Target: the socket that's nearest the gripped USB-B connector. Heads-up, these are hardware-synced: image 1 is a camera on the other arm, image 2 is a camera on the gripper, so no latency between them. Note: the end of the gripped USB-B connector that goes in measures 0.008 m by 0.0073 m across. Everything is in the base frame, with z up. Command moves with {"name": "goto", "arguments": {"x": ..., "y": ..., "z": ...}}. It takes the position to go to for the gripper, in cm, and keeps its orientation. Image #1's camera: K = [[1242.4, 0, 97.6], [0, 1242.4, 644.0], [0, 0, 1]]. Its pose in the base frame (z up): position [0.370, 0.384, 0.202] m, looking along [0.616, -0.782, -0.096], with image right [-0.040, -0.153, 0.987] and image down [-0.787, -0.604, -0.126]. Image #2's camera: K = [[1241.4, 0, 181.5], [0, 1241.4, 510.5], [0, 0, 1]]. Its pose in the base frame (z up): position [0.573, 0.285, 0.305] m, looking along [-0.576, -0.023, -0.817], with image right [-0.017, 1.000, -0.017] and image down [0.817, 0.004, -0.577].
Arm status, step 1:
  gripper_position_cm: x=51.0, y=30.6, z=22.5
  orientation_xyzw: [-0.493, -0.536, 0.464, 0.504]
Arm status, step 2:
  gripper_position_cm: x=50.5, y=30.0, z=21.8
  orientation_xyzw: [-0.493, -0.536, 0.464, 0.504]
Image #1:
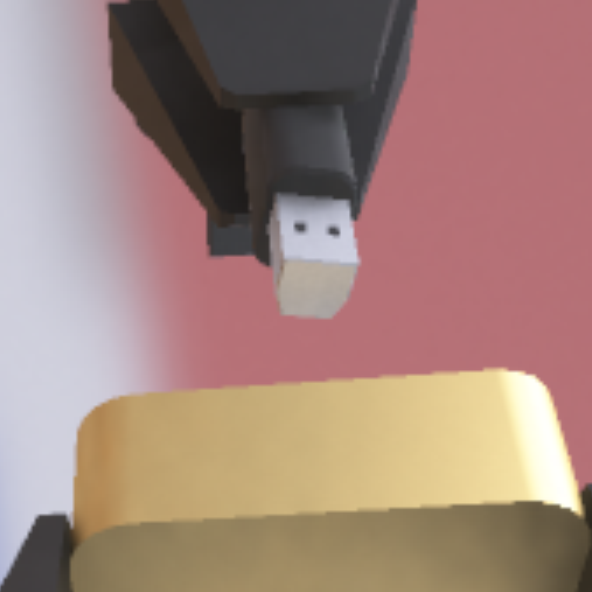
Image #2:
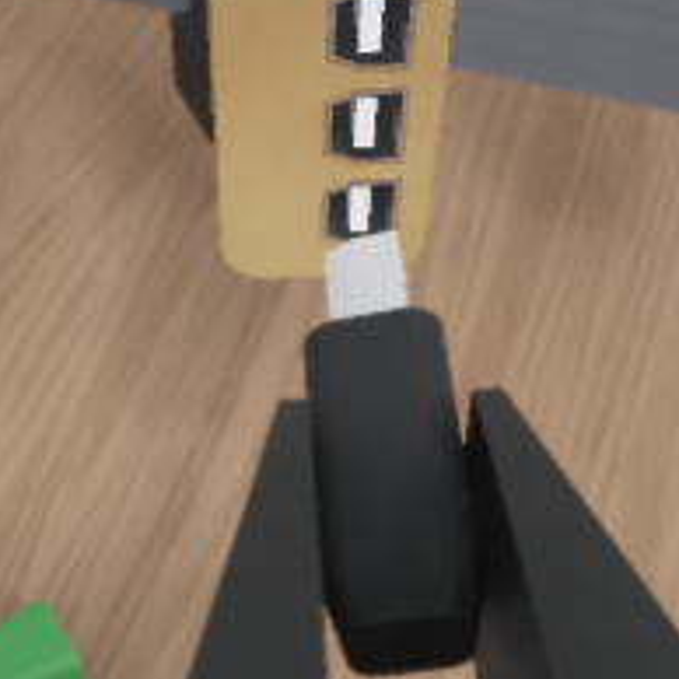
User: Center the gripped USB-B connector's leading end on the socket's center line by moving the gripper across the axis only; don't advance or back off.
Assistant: {"name": "goto", "arguments": {"x": 50.5, "y": 30.2, "z": 21.7}}

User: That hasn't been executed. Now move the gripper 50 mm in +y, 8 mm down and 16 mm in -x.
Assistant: {"name": "goto", "arguments": {"x": 48.9, "y": 35.0, "z": 21.0}}

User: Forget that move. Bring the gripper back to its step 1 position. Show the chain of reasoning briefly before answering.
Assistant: Now at x=50.5, y=30.0, z=21.8
Move by x=0.5, y=0.6, z=0.7
x: 50.5 + 0.5 = 51.0
y: 30.0 + 0.6 = 30.6
z: 21.8 + 0.7 = 22.5
Final answer: {"name": "goto", "arguments": {"x": 51.0, "y": 30.6, "z": 22.5}}
